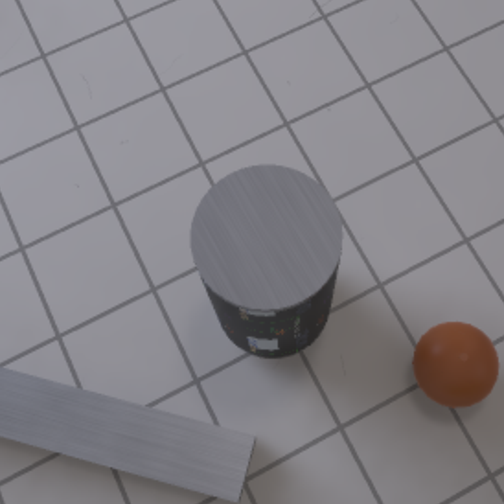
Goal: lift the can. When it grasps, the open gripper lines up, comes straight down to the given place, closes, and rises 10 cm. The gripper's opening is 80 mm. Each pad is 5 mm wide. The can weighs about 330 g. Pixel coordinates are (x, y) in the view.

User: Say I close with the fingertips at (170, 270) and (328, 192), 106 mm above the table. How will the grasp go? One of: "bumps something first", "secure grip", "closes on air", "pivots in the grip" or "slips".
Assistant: secure grip
